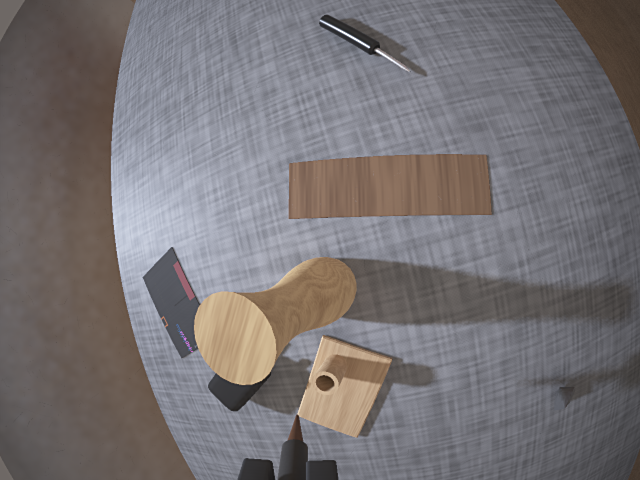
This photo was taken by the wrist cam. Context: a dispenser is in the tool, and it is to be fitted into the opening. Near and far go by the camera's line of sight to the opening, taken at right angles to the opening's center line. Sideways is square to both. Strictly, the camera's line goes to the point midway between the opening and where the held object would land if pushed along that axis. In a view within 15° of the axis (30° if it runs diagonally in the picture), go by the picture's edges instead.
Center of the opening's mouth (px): (325, 383)
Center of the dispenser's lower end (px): (297, 415)
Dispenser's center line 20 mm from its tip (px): (295, 441)
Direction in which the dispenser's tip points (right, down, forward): [-0.05, 0.03, 1.00]
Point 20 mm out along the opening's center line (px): (314, 400)
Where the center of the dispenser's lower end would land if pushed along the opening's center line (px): (318, 382)
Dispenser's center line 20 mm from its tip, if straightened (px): (280, 440)

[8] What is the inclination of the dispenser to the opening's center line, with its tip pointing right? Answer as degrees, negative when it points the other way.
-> -15

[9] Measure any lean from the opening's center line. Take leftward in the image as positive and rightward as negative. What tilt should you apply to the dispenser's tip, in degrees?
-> -15°

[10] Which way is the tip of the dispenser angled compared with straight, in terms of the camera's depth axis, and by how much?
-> Away from the camera, 9°

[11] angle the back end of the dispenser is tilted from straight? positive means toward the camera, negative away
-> +9°

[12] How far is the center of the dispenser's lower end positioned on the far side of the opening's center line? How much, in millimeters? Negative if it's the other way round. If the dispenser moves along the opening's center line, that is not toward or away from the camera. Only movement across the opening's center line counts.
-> 1.6
